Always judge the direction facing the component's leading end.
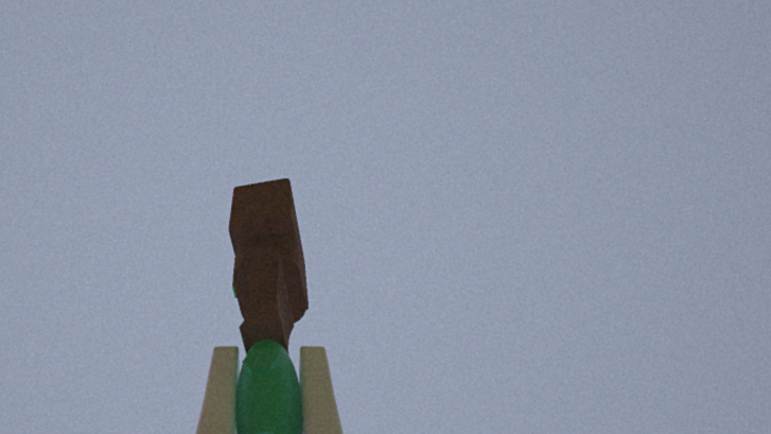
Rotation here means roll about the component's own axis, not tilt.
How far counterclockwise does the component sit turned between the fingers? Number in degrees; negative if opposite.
-11
